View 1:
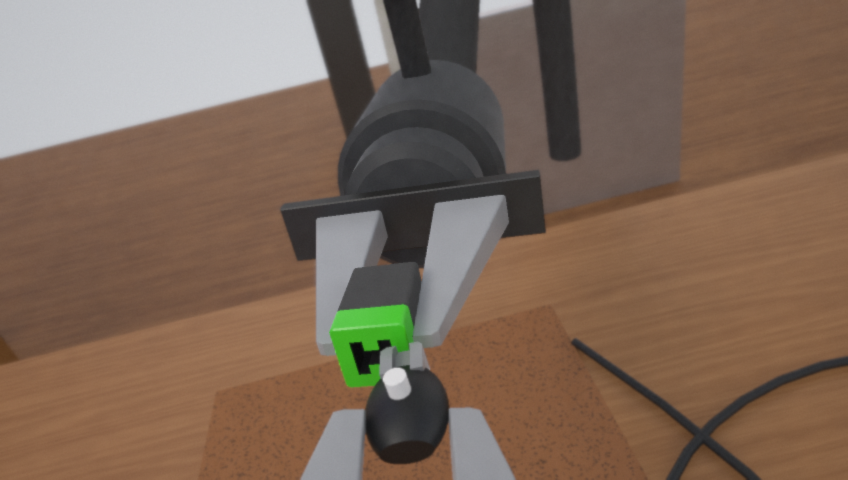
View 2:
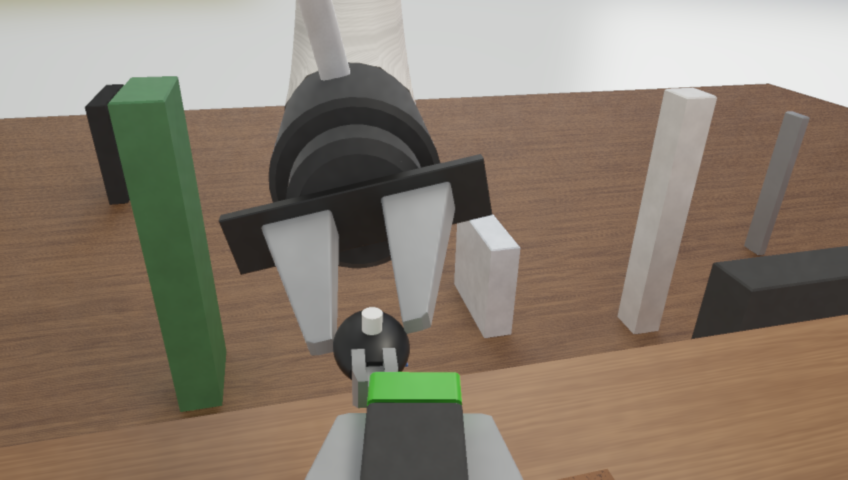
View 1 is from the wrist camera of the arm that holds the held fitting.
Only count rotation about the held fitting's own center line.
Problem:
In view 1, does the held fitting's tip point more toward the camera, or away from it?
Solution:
away
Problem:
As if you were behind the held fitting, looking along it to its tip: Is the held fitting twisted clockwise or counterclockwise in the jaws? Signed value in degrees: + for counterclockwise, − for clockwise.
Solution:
14.2
